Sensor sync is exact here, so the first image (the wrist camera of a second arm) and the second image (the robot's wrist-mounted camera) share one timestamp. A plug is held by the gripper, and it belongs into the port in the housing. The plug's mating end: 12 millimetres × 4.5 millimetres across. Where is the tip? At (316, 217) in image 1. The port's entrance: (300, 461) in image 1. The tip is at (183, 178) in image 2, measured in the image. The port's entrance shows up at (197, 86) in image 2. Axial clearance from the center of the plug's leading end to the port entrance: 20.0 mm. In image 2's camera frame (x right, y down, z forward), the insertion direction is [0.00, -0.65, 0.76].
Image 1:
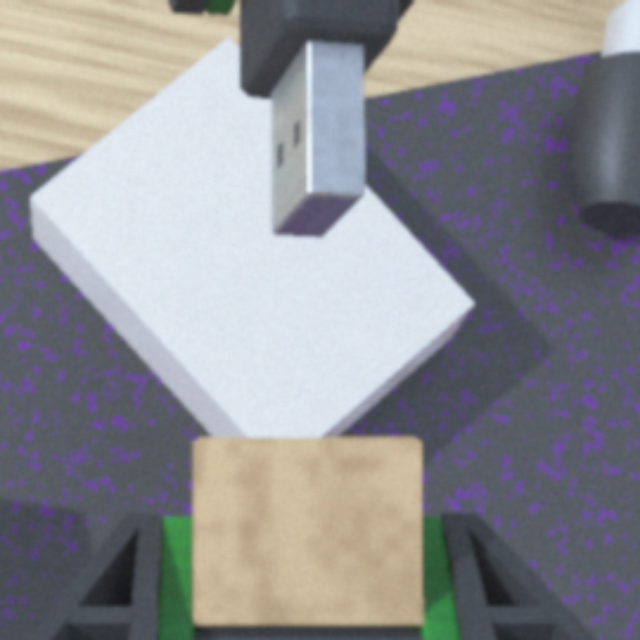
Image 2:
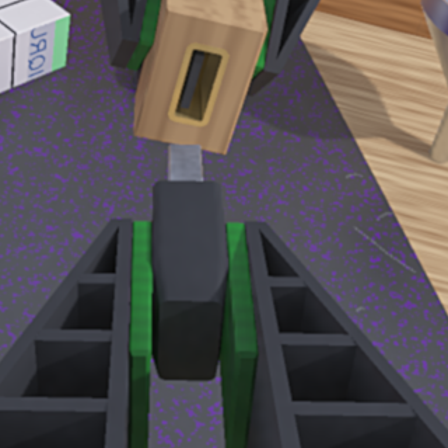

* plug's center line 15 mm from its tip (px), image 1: (315, 30)
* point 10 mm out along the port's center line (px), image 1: (299, 330)
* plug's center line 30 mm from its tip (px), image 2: (188, 318)
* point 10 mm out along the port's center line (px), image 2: (199, 119)
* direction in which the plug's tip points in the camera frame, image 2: [0.00, -0.64, 0.77]
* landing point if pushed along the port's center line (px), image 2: (181, 107)
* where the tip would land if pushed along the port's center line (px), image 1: (317, 468)
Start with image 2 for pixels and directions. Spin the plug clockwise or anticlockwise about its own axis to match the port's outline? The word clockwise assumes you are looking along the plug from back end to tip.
clockwise
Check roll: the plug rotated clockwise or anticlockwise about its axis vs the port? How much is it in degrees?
anticlockwise, 12.1°
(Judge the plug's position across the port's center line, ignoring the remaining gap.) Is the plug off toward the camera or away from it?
away
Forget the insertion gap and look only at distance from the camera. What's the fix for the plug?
Move it toward the camera.
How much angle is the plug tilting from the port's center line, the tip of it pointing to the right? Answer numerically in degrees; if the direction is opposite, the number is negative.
-0.5
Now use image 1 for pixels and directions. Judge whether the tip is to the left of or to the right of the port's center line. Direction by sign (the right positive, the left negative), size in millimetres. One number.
1.3
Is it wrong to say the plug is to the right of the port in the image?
No
